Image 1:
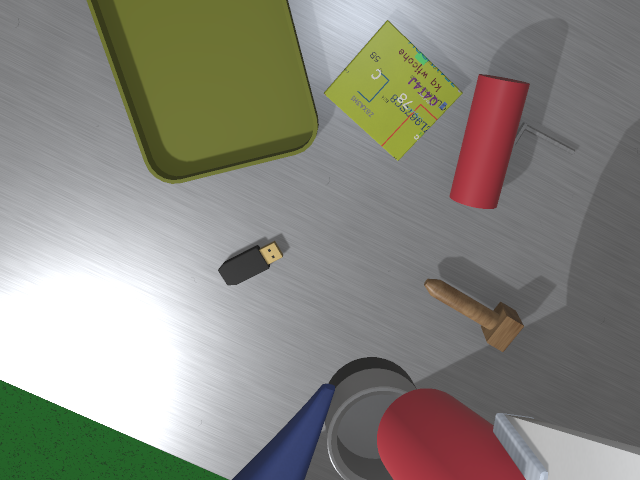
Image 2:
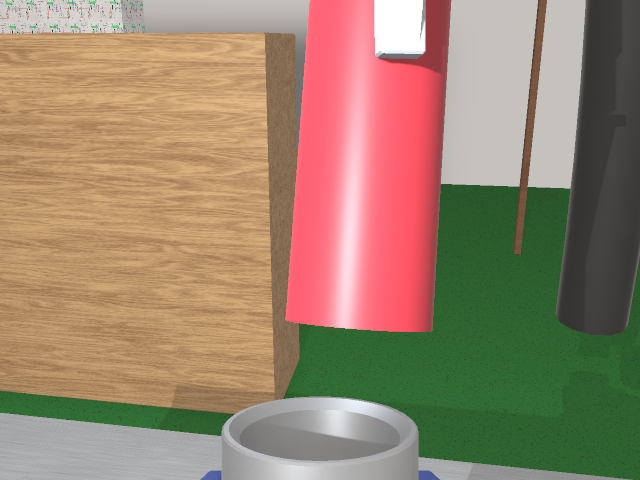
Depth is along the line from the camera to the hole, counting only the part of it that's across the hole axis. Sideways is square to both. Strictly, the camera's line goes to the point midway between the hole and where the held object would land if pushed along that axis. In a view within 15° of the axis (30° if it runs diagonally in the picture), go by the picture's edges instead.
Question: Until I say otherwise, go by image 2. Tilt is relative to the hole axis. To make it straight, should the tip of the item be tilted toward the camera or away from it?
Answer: The tip should be tilted 7° away from the camera.

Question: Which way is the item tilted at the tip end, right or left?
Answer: Left

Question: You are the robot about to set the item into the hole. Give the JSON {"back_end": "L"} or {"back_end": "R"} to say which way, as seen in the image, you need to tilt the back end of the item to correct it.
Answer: {"back_end": "L"}

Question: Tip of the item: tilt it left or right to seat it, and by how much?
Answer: Right by 4°

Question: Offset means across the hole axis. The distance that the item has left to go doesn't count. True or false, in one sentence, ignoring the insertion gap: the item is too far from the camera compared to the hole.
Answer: True, it is too far from the camera.

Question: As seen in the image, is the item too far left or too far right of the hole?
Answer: Too far right
